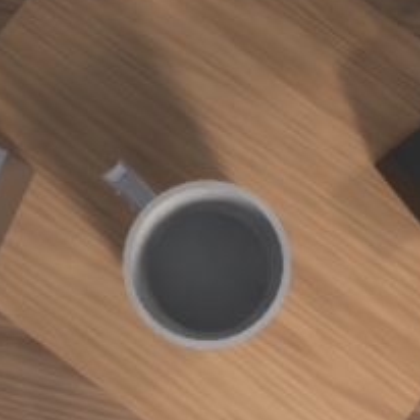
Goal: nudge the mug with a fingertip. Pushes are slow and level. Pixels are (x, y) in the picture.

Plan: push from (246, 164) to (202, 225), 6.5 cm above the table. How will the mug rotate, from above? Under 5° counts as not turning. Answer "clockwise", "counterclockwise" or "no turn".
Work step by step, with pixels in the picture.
In the picture, it goes mostly down.
The center of mass is at (200, 260).
The push's line passes left of the center of mass.
Pushing down, left of the center of mass, turns it counterclockwise.
Answer: counterclockwise
